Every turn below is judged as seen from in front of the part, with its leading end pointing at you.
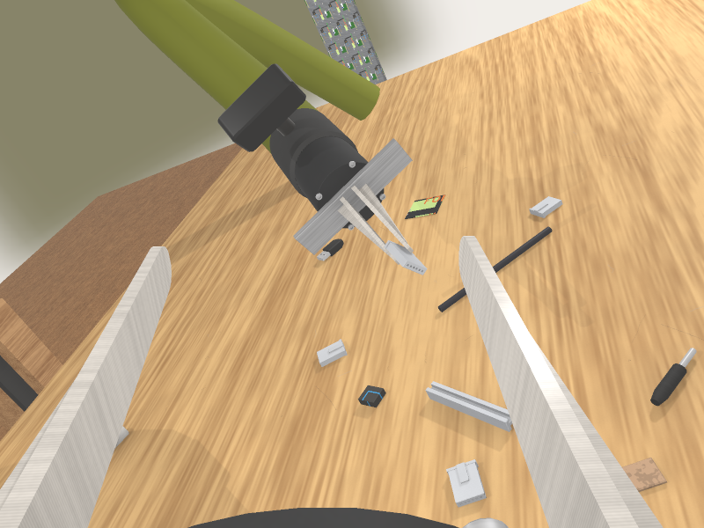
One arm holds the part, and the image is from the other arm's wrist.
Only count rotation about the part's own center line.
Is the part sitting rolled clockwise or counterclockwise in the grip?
counterclockwise
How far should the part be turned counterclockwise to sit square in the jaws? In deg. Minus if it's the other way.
-17
